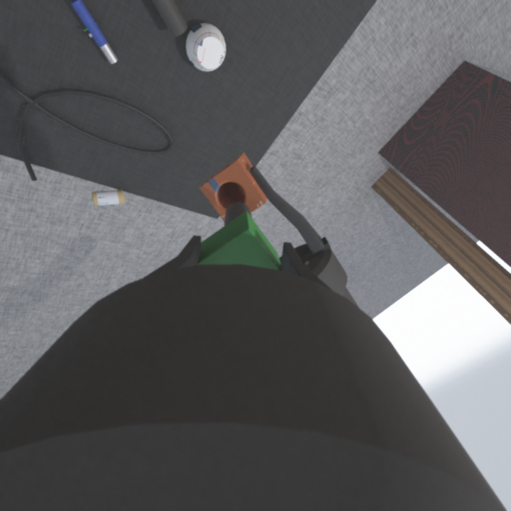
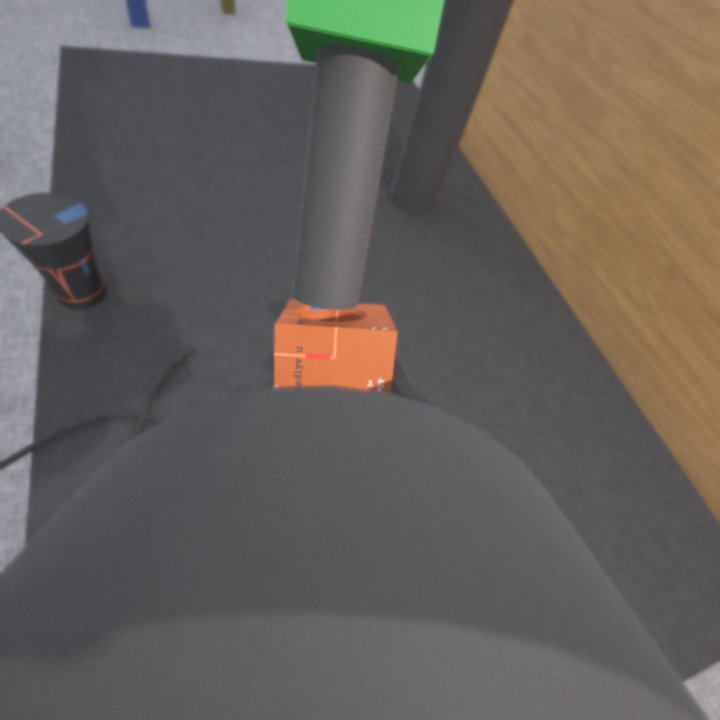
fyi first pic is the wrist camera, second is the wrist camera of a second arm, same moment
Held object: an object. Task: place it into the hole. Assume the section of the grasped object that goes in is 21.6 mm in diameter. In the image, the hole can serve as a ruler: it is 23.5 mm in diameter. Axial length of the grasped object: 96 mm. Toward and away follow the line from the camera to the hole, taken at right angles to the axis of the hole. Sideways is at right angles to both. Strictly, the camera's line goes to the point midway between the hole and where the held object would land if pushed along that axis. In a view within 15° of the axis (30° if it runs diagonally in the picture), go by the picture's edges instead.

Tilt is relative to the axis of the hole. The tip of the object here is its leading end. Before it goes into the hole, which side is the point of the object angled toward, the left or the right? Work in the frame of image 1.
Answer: It's angled toward the left.
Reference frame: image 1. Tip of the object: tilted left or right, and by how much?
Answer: Left by 7°
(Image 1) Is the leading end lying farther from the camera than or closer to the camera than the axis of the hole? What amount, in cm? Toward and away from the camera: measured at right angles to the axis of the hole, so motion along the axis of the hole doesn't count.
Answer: Farther, 0.90 cm
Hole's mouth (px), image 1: (230, 196)
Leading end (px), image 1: (238, 214)
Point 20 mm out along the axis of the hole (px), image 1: (227, 202)
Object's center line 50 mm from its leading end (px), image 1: (239, 237)
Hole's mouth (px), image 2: (331, 312)
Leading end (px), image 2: (325, 298)
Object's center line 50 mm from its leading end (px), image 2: (349, 124)
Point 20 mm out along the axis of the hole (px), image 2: (334, 256)
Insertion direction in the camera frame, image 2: [-0.07, 0.94, 0.33]
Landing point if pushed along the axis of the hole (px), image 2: (324, 322)
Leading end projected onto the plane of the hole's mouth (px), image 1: (239, 212)
